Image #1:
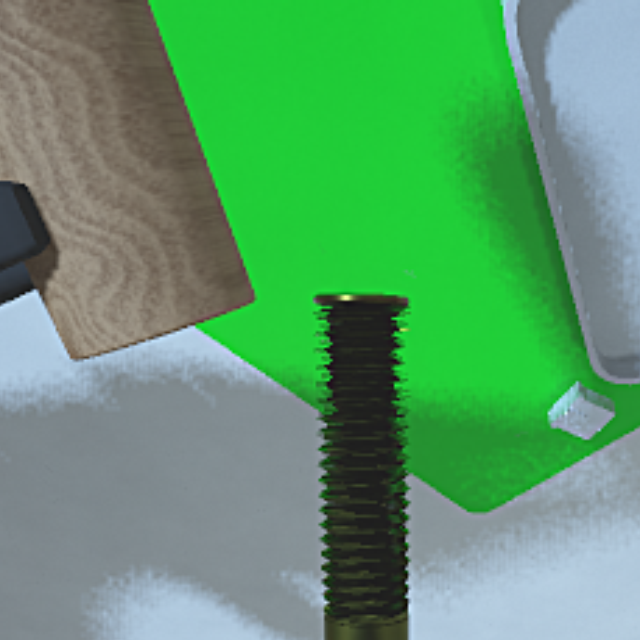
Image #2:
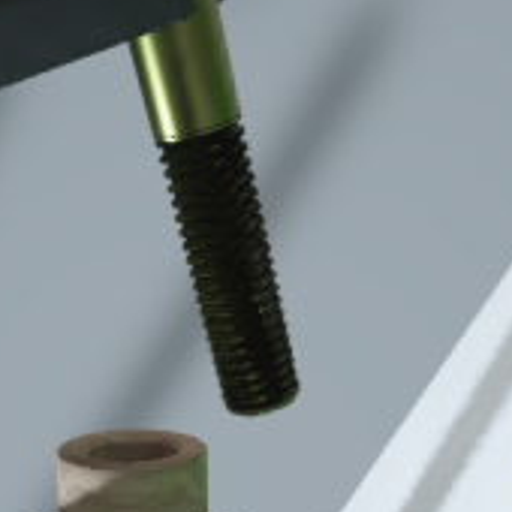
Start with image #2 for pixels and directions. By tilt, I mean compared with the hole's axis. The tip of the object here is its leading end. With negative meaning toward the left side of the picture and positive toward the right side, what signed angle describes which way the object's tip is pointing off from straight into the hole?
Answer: +14°
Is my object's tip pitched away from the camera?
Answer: Yes.
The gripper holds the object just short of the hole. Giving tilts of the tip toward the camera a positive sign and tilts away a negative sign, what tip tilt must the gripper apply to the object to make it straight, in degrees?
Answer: +13°
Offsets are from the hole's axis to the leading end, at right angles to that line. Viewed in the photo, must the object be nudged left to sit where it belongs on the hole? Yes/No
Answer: Yes
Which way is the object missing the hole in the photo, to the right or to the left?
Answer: It's missing it to the right.
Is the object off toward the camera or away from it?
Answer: away
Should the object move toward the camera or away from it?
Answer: toward
